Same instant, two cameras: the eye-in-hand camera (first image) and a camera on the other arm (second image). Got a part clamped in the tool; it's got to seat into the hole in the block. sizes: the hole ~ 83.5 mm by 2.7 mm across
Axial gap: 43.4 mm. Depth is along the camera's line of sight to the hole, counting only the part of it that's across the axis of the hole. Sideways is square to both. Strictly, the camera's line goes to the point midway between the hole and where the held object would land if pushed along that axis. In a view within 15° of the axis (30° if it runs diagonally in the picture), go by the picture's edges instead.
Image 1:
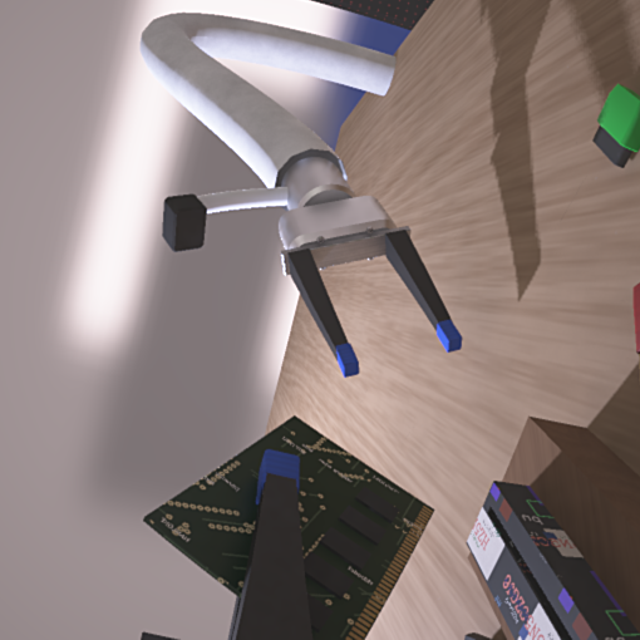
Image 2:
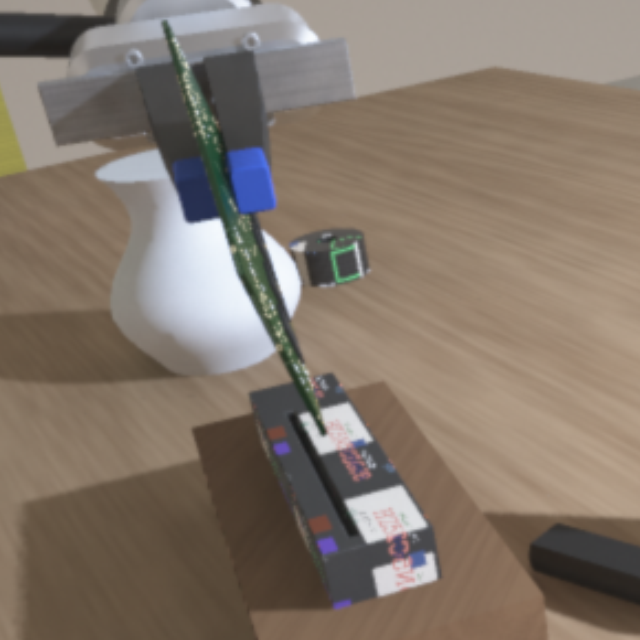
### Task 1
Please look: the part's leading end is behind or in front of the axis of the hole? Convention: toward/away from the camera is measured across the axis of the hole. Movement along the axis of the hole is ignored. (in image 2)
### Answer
Behind
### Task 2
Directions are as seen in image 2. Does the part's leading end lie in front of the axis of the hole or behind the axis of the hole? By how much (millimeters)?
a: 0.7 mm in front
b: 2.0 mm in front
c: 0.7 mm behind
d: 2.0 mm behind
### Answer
d
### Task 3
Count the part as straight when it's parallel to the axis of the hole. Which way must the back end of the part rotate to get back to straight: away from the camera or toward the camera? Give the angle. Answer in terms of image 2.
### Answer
Away from the camera, 29°
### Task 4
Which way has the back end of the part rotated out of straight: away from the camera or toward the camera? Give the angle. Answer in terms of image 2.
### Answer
Toward the camera, 29°
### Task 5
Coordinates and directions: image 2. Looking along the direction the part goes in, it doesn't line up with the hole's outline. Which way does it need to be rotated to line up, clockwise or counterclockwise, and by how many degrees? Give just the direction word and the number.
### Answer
counterclockwise 5
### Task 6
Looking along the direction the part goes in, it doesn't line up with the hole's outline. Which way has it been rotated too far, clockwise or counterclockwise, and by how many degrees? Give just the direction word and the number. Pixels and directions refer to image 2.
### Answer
clockwise 5
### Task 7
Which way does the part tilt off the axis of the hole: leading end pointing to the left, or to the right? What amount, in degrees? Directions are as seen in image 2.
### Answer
9° right
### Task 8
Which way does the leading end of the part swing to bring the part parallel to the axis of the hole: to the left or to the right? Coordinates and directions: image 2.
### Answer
Left
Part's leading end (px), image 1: (399, 576)
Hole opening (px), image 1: (532, 582)
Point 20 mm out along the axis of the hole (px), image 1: (474, 577)
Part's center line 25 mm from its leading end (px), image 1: (324, 525)
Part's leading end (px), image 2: (285, 312)
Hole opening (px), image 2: (318, 466)
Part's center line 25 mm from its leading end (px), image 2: (251, 244)
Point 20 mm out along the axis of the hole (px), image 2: (303, 400)
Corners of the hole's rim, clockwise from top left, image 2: (286, 413), (294, 411), (358, 532), (347, 535)
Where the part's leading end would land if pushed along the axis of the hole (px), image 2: (319, 463)
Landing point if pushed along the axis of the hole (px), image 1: (534, 588)
